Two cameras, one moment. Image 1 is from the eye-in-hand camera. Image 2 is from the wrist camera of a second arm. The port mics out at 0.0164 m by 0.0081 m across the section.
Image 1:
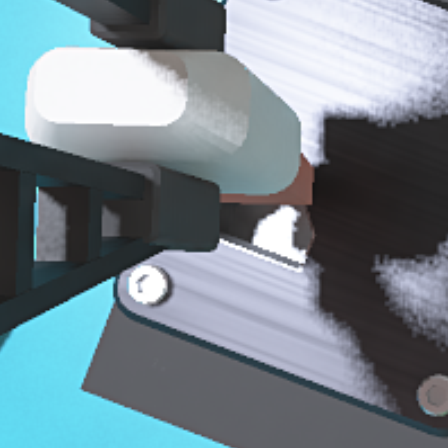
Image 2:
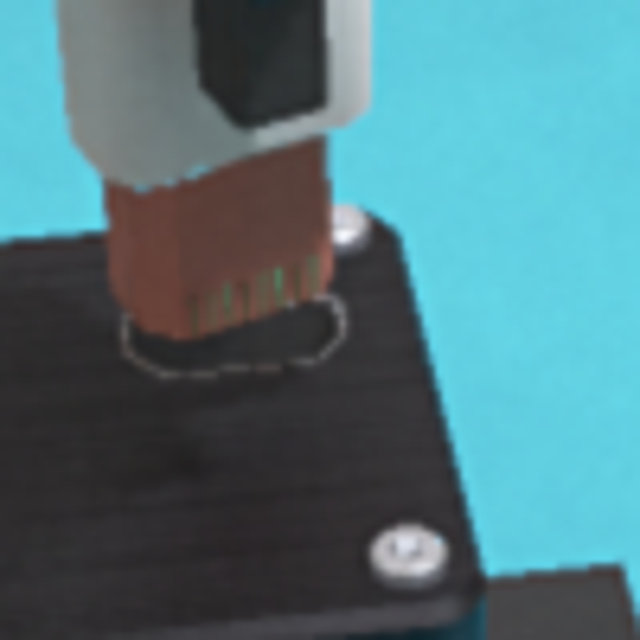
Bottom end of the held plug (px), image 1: (248, 172)
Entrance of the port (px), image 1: (252, 218)
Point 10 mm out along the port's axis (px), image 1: (224, 211)
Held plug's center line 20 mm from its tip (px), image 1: (189, 135)
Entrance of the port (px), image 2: (235, 338)
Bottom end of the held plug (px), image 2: (232, 291)
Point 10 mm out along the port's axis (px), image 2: (227, 225)
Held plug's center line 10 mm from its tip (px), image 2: (225, 179)
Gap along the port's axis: 0.0079 m
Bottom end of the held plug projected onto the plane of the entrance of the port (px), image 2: (238, 380)
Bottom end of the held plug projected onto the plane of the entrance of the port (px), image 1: (269, 180)
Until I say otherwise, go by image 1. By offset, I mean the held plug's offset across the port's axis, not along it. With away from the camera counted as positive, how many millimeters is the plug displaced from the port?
-0.7 mm
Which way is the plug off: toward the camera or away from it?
Toward the camera, 0.7 mm.
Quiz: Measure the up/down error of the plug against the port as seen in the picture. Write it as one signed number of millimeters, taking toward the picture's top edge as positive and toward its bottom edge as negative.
+5.5 mm
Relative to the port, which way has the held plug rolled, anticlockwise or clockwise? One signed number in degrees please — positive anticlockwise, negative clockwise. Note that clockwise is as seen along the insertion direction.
19
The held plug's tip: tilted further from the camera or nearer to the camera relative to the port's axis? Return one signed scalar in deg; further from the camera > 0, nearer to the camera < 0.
0
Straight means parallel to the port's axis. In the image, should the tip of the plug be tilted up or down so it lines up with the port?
up
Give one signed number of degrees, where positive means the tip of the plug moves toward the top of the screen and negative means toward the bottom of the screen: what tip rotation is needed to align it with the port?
5
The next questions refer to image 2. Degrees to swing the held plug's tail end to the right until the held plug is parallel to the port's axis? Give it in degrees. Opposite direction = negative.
0
